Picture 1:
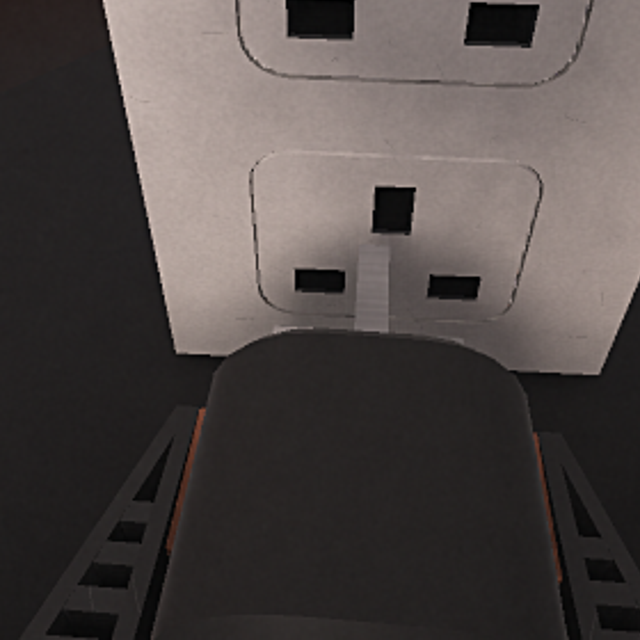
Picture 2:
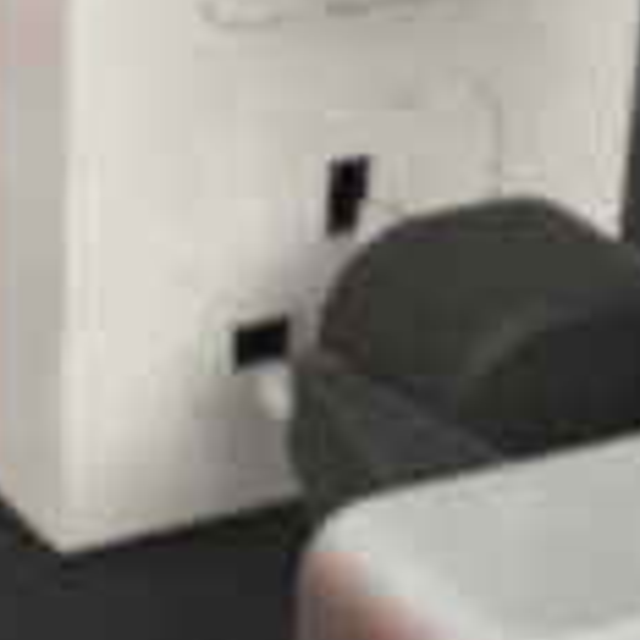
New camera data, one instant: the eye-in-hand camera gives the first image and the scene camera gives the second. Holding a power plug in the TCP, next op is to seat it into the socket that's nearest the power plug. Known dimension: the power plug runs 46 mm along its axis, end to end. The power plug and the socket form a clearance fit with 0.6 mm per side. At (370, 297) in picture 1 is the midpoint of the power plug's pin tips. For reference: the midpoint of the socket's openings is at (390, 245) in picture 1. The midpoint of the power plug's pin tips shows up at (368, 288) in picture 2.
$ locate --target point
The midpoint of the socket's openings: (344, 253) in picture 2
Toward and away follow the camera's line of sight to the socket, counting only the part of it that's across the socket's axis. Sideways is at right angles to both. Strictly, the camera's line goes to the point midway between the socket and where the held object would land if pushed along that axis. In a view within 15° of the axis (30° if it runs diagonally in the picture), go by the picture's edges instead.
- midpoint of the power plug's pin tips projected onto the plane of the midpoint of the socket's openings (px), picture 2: (323, 255)
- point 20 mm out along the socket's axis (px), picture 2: (434, 318)
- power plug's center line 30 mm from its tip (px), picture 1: (362, 526)
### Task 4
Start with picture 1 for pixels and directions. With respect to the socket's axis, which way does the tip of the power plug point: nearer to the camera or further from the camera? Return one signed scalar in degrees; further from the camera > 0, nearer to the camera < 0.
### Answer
+0.5
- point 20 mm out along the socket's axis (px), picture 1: (391, 361)
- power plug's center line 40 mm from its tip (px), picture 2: (558, 428)
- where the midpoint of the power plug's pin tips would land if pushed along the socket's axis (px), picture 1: (371, 242)
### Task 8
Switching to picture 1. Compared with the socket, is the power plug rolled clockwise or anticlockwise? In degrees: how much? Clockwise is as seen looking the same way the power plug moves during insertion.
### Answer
0.0 deg
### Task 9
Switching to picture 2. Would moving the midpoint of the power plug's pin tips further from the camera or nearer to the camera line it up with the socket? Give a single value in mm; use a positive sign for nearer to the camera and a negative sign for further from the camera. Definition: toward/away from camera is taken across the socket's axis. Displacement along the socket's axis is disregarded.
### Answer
-2.5
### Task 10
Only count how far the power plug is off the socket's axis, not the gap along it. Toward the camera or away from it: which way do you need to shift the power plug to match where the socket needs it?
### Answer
Away
